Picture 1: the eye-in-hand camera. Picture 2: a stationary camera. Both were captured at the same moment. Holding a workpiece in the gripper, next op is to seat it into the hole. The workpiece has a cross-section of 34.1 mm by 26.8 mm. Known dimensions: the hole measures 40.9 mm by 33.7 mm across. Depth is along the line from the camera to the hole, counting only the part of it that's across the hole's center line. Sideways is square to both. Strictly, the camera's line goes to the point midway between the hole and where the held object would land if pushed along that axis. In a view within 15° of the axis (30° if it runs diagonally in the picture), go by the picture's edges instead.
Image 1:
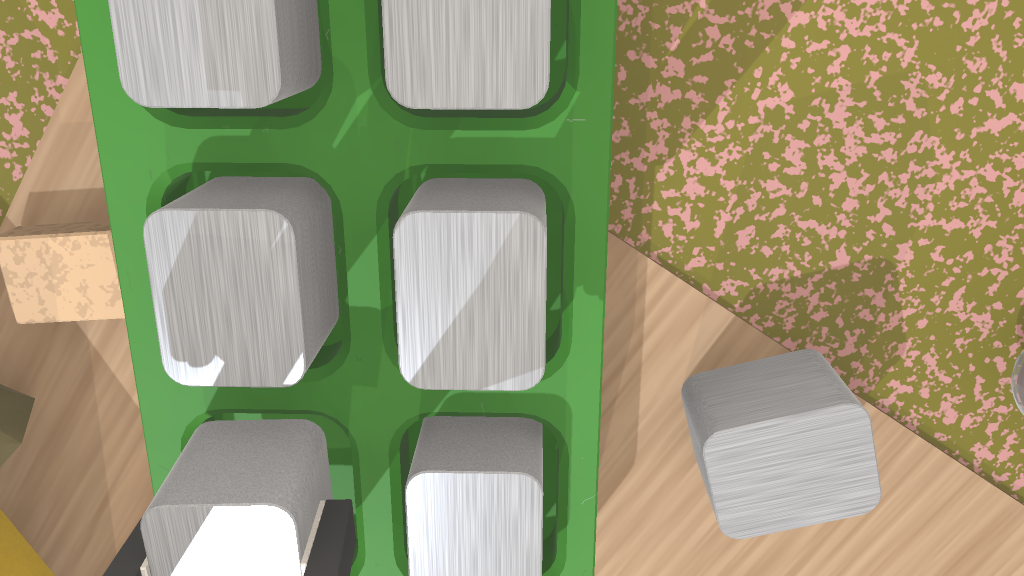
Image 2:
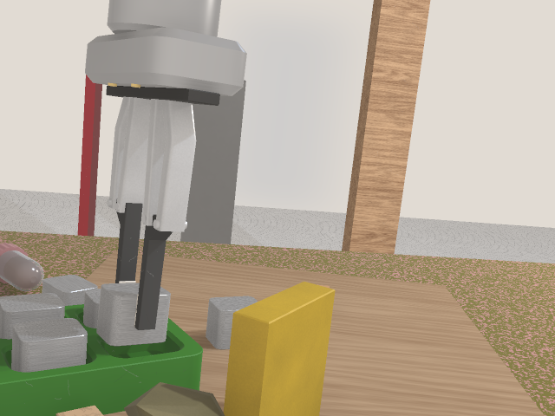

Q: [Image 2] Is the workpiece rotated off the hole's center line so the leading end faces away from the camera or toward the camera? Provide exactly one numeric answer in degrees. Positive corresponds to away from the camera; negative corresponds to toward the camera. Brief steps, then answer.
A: If it were straight, the workpiece would be seen about 68° from end-on
It's seen about 71° from end-on
Its tail end leans 71 - 68 = 3° away from the camera, so its leading end points toward the camera
Answer: -3
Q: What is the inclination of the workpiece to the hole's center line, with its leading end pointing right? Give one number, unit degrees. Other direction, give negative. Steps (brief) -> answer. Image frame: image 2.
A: Leading end at x=131, y=336
20 mm back along its center line: x=134, y=302
If it were straight, that would be at x=133, y=303
The difference has a component of 1.2 px right
At about 1.81 px/mm, that's 1.2 / 1.81 = 0.7 mm
Its tail end leans asin(0.7 / 20) = 2° that way, so its leading end points left
Answer: -2
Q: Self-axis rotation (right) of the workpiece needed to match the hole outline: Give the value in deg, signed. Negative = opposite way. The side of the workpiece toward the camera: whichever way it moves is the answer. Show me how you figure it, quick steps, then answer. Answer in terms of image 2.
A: Across its leading end, its midline runs from x=102, y=338 to x=158, y=334
Matched to the hole, that would run from x=101, y=338 to x=159, y=334
So it's rolled about 1° right
Answer: -1
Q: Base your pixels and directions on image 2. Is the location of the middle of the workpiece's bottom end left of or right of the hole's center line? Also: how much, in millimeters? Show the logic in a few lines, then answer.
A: Leading end at x=131, y=336, hole at x=140, y=341
Gap along the axis ≈ 3.8 mm
Pushed straight in, it lands at x=130, y=343
Its miss has a component of 9.7 px left
Scale that way ≈ 1.78 px/mm
Offset = 9.7 / 1.78 = 5.4 mm
Answer: left, 5.4 mm
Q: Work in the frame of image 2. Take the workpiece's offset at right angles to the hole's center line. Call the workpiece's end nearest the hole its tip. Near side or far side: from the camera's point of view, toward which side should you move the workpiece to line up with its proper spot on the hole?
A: Far side
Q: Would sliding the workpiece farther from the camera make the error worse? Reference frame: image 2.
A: No
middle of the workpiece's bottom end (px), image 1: x=267, y=489
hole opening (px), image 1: x=275, y=503
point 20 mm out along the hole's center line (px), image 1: x=244, y=562
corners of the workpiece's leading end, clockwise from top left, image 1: x=189, y=420, x=324, y=417, x=339, y=553, x=214, y=556
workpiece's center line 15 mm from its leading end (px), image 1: x=248, y=536
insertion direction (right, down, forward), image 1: [0.03, -0.33, 0.94]
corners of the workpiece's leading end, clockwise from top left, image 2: x=94, y=331, x=149, y=327, x=168, y=342, x=110, y=347
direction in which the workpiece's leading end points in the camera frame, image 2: [-0.12, 0.99, 0.11]
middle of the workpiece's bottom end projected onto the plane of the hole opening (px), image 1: x=273, y=479
